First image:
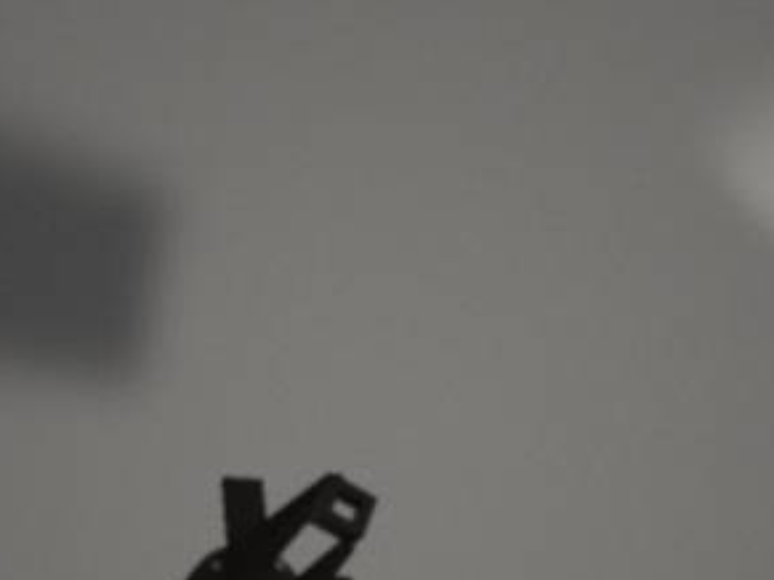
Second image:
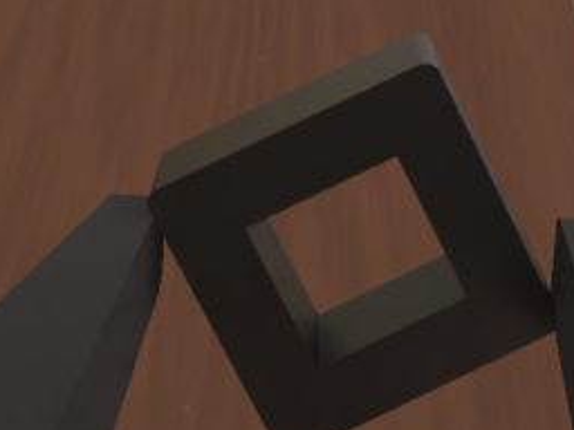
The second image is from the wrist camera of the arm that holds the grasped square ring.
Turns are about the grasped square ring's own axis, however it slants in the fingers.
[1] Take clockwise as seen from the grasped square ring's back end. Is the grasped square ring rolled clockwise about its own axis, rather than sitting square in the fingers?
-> No
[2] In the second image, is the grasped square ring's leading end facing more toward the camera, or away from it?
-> Away
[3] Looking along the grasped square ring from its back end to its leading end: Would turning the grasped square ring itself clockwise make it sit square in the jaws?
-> Yes
